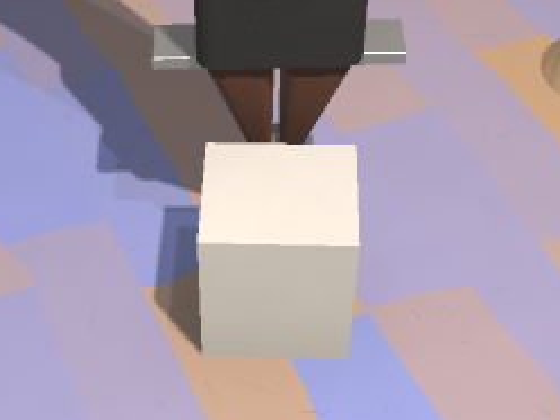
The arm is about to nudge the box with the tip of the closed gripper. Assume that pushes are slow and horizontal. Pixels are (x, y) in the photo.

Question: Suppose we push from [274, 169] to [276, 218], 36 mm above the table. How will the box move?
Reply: It slides along with almost no turn.
